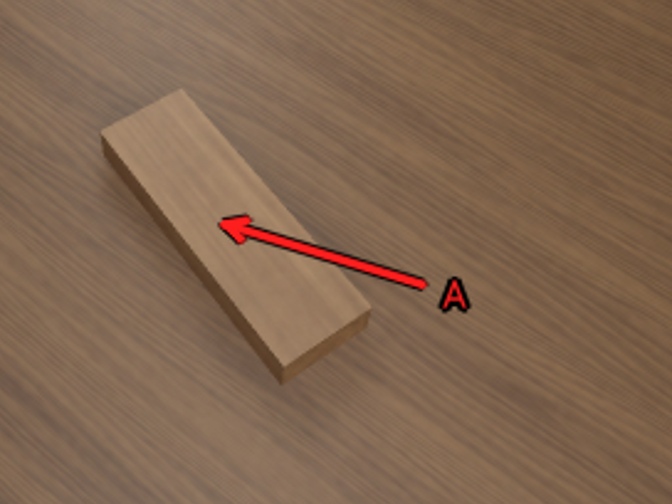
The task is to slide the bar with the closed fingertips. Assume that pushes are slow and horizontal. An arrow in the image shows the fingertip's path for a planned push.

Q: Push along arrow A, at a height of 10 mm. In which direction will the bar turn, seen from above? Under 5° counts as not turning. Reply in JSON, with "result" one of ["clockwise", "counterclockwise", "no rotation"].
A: {"result": "clockwise"}
